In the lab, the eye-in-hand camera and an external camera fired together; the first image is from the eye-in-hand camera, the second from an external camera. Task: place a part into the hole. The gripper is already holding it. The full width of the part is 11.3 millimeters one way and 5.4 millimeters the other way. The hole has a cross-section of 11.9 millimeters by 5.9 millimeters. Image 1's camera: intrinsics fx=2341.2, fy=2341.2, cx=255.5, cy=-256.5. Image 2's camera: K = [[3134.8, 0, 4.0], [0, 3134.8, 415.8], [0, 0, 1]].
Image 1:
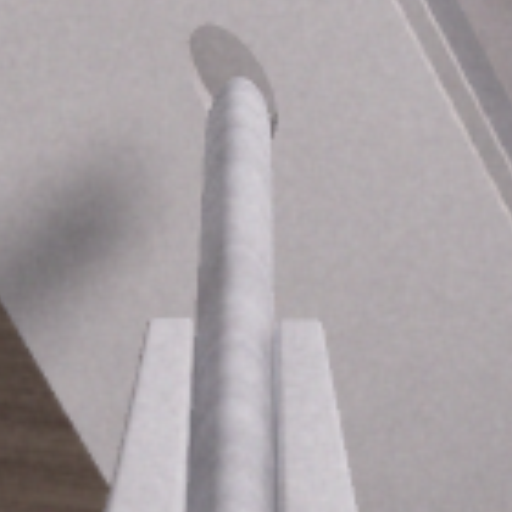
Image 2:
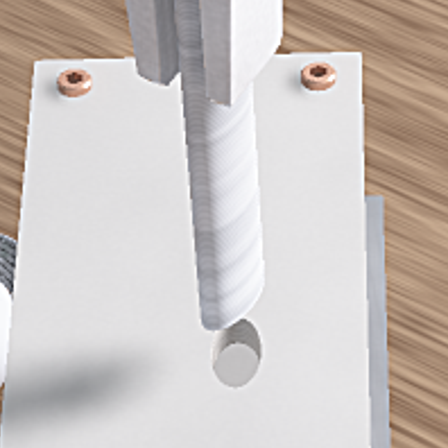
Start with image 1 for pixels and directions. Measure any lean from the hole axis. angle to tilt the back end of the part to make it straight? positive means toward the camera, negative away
+2°
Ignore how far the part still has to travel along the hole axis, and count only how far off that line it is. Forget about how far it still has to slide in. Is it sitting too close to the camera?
No
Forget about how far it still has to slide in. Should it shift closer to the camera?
Yes
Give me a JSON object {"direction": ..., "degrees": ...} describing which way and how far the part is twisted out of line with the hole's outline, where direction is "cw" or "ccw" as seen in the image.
{"direction": "cw", "degrees": 29}
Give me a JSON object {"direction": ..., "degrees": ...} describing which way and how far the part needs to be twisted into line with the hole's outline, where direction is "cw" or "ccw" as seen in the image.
{"direction": "ccw", "degrees": 29}
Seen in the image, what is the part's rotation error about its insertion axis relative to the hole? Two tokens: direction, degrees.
clockwise 29
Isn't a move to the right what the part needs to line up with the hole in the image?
No
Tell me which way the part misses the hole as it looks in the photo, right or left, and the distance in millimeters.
Right, 0.6 millimeters
